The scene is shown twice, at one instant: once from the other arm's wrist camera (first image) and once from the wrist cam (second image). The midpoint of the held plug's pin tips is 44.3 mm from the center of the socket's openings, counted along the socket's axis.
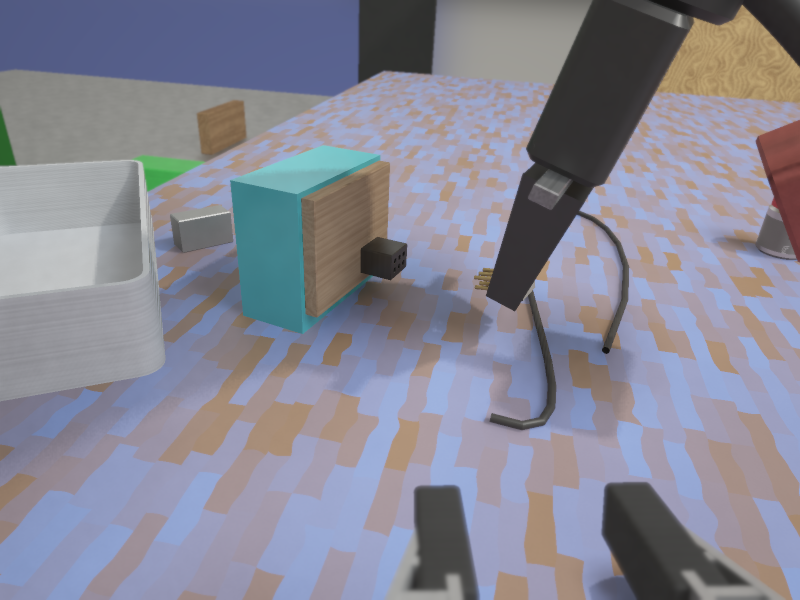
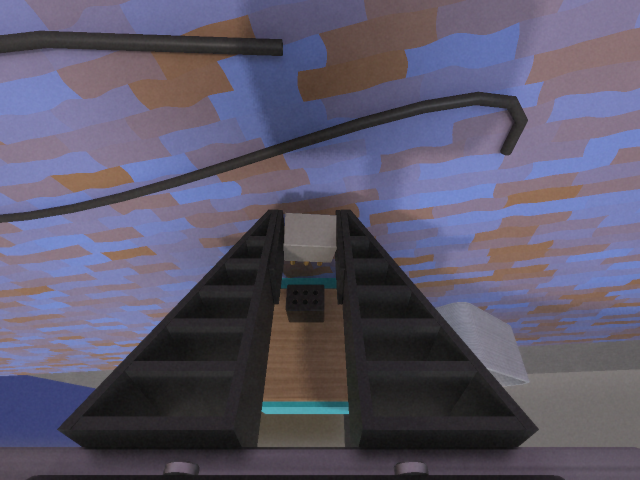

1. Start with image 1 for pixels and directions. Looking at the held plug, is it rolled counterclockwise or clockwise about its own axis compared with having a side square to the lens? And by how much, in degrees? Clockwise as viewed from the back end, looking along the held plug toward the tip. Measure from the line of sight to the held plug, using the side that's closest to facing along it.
counterclockwise, 24°
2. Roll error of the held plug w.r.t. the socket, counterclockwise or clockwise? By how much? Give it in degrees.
0°
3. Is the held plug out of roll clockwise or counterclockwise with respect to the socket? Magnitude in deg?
0°
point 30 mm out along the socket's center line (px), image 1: [453, 274]
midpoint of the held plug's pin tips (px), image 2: [306, 256]
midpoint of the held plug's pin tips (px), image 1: [479, 278]
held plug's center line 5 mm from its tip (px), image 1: [489, 279]
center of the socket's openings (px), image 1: [399, 261]
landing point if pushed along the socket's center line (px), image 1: [397, 258]
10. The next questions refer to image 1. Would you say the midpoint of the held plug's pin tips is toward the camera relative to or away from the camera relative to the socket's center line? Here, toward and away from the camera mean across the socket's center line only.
toward
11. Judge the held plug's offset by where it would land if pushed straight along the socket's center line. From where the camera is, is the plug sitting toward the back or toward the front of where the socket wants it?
front
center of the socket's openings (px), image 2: [305, 296]
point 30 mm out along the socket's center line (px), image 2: [302, 268]
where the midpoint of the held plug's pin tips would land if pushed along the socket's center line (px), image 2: [309, 301]
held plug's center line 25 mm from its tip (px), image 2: [310, 229]
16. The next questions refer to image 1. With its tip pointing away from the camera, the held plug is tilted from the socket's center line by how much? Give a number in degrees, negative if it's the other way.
10
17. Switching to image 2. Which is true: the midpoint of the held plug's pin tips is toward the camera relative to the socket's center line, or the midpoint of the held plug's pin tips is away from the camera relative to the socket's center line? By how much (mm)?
toward, 3 mm
